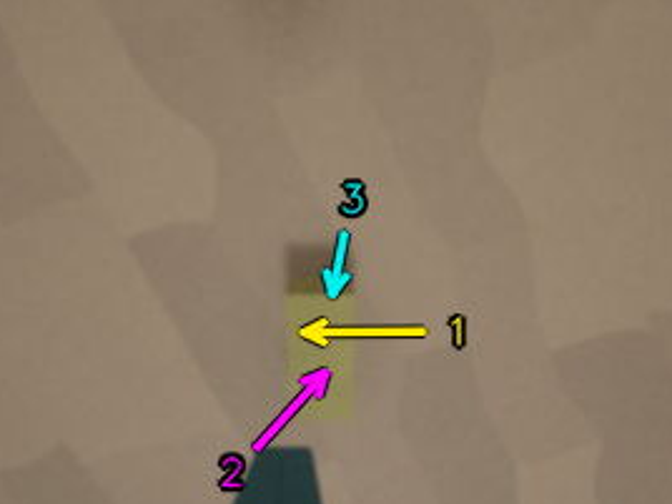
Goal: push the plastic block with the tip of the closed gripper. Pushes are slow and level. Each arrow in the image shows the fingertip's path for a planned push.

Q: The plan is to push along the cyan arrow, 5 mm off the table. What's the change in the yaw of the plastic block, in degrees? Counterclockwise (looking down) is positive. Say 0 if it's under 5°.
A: 0
